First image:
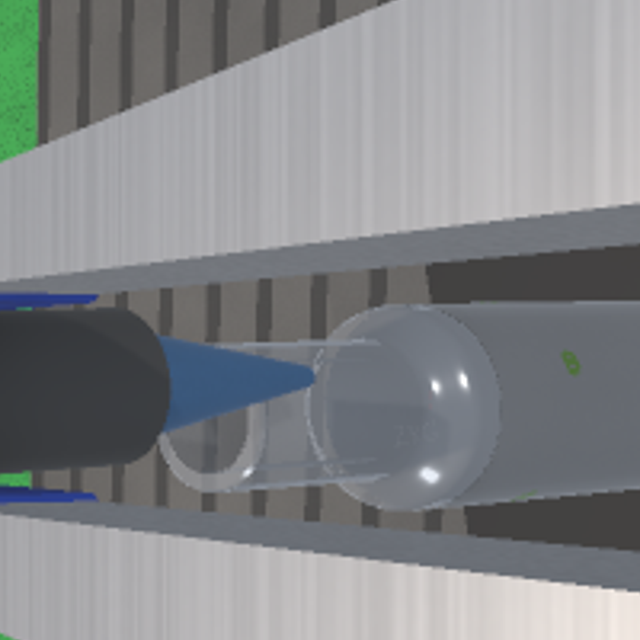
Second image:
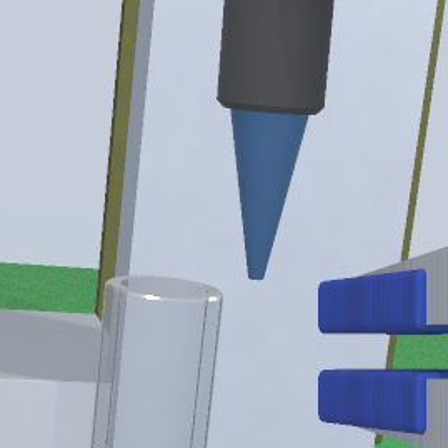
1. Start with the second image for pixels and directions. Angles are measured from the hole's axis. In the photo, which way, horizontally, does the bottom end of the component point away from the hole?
Right
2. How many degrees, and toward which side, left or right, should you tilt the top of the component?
2 degrees, right
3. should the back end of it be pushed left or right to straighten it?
right
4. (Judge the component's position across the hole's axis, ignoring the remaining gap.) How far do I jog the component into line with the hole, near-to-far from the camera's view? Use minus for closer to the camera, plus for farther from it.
-9 mm
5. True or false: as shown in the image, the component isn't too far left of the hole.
True
